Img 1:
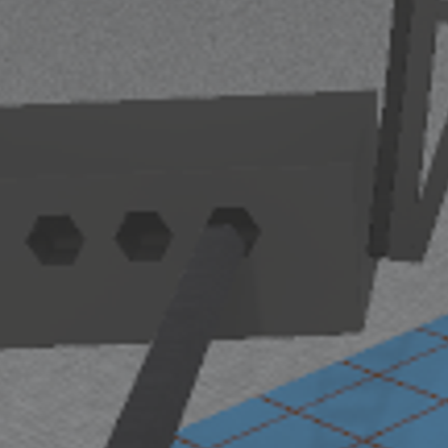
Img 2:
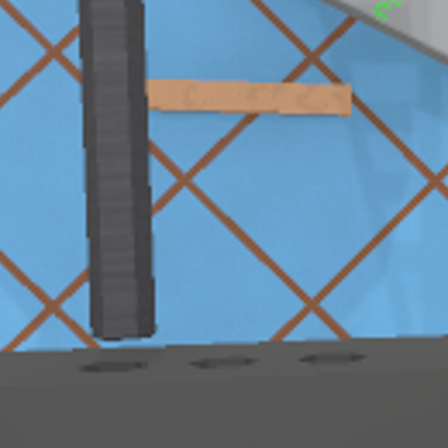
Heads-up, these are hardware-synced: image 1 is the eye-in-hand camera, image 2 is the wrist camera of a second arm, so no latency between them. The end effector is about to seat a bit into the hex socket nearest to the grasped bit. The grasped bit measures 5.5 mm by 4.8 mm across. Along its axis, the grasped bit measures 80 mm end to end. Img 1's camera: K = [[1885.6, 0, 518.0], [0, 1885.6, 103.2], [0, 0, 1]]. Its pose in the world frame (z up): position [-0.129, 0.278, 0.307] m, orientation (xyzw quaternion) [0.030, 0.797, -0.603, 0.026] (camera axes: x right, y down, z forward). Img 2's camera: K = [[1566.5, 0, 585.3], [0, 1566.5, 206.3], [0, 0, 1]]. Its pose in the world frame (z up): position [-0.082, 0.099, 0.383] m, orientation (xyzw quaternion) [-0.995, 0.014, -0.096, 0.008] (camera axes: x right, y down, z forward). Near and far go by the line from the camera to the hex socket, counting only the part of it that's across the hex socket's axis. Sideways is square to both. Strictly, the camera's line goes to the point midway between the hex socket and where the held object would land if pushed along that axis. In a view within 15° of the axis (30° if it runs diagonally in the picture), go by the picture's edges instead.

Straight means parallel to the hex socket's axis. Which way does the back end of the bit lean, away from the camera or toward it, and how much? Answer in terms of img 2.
Away from the camera, 3 degrees.

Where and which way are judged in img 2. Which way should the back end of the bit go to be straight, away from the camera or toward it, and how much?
Toward the camera, 3 degrees.
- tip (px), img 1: (220, 246)
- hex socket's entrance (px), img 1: (231, 232)
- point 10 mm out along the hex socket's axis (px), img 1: (217, 258)
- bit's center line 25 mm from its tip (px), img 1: (185, 331)
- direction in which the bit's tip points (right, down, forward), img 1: [-0.02, -0.24, 0.97]
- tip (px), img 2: (123, 338)
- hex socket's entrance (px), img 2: (113, 366)
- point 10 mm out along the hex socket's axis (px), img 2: (109, 251)
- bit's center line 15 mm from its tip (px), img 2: (117, 165)
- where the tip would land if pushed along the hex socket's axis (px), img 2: (124, 365)
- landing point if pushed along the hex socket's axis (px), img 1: (223, 240)

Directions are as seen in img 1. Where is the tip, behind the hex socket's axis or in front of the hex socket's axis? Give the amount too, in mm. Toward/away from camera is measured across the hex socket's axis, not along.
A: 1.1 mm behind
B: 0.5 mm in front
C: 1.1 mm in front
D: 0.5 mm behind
A

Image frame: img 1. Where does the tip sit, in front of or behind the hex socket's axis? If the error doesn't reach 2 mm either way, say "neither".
neither
